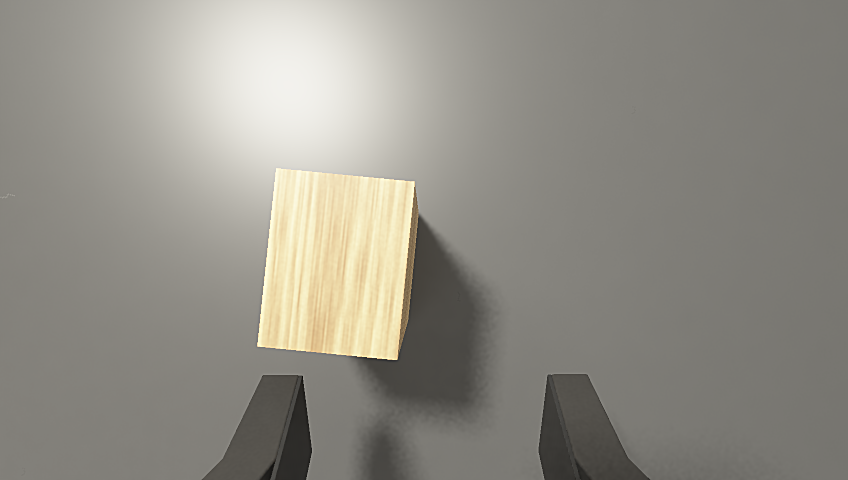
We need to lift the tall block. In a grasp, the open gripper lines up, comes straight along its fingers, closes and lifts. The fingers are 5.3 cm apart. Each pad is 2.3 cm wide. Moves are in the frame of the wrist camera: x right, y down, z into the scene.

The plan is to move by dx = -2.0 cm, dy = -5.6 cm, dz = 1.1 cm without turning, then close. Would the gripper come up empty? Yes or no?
No
